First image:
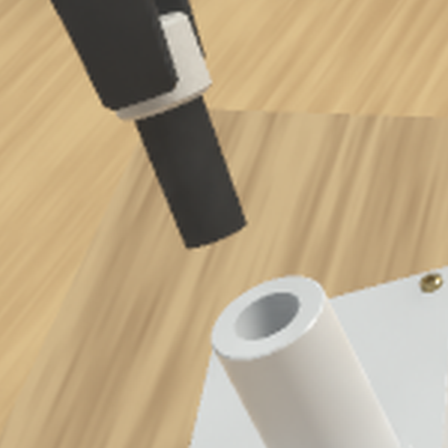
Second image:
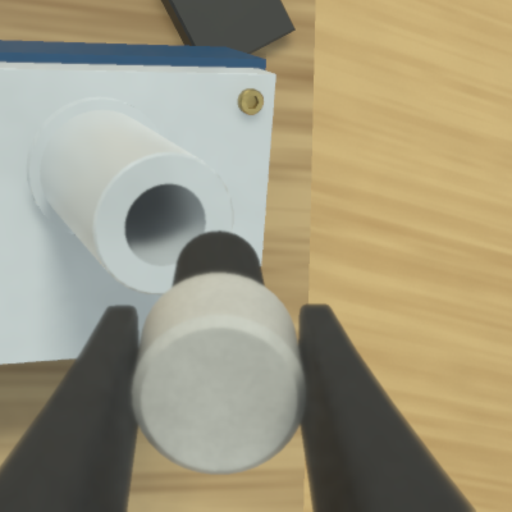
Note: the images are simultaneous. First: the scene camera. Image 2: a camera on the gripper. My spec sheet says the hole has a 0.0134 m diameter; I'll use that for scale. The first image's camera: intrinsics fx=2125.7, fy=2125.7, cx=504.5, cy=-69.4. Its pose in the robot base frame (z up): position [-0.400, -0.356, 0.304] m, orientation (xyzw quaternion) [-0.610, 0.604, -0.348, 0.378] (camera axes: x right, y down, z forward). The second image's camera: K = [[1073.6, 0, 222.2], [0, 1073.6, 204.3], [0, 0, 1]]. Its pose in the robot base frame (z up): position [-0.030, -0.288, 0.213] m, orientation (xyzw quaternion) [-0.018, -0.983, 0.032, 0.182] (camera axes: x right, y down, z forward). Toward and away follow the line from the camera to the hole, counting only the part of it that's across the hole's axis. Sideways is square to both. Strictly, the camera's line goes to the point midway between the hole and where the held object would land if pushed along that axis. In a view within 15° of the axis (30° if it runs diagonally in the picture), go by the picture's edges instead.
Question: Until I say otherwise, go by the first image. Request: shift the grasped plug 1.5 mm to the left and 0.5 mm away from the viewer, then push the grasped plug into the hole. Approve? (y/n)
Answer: No. That move goes the wrong way. Swing the grasped plug's tail end 6° to the left and 19° toward the viewer, pivoting on its tip. Shift the grasped plug 1.5 mm to the right and 0.5 mm away from the viewer. Then slide it straight in.

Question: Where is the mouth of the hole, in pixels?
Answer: [266, 315]

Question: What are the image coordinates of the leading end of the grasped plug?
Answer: [216, 235]

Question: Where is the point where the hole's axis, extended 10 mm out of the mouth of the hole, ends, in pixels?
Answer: [246, 275]

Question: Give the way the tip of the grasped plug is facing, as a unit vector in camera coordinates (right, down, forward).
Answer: [0.34, 0.94, 0.10]

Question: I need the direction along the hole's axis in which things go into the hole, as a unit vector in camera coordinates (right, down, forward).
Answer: [0.34, 0.83, 0.44]

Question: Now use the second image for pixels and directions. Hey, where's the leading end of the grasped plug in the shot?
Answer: [218, 271]

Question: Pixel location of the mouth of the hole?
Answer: [165, 225]

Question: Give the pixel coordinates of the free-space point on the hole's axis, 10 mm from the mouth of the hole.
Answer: [186, 242]

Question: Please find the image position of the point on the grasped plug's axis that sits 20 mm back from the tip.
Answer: [218, 324]

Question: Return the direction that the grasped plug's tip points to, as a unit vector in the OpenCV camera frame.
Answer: [-0.01, -0.27, 0.96]

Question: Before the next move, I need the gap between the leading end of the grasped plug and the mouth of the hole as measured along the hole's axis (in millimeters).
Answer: 21.0 mm

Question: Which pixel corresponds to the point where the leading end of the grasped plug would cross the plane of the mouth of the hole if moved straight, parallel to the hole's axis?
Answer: [171, 231]

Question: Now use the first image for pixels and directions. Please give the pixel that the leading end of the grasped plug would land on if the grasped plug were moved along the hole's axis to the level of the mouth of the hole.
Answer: [260, 321]
